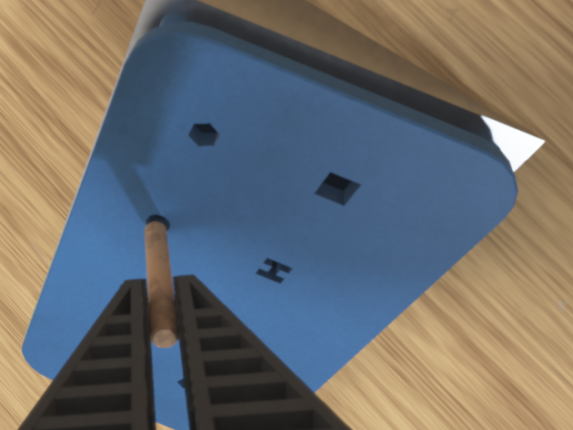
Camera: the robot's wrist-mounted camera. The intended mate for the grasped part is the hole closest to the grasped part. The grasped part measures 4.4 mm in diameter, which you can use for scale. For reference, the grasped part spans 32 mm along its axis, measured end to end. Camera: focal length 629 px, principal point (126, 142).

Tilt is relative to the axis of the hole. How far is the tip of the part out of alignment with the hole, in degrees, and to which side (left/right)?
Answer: 11.2 degrees, left
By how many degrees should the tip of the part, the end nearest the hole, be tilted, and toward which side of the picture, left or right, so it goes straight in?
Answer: 11.2° to the right
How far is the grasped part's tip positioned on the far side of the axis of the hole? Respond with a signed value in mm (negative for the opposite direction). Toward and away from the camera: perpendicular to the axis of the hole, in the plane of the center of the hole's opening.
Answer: 0
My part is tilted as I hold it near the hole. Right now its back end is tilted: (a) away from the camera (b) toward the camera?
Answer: b
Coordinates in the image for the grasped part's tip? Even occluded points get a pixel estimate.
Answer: (155, 229)
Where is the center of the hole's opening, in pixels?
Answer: (157, 223)
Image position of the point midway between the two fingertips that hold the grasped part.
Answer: (161, 294)
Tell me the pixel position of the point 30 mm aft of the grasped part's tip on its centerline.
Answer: (164, 330)
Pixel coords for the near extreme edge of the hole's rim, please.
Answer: (160, 215)
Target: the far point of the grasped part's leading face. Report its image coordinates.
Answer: (153, 237)
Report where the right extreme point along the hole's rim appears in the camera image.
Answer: (169, 227)
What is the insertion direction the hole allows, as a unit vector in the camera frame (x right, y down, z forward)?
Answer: [0.25, -0.61, 0.76]
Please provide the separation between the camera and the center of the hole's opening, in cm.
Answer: 12.9 cm
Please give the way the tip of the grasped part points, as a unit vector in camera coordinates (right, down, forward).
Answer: [0.00, -0.40, 0.92]
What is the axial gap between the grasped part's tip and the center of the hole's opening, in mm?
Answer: 2 mm
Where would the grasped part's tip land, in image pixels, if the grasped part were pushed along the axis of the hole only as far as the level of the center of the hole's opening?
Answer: (157, 223)
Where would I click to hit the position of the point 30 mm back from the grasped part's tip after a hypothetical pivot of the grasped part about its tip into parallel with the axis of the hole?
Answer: (117, 358)
